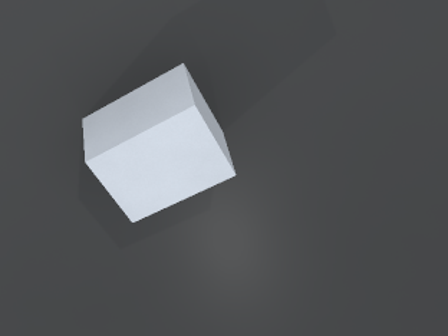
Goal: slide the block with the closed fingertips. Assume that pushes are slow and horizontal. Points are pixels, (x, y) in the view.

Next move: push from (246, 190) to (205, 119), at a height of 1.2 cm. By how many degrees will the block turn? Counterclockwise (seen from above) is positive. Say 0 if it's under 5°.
41
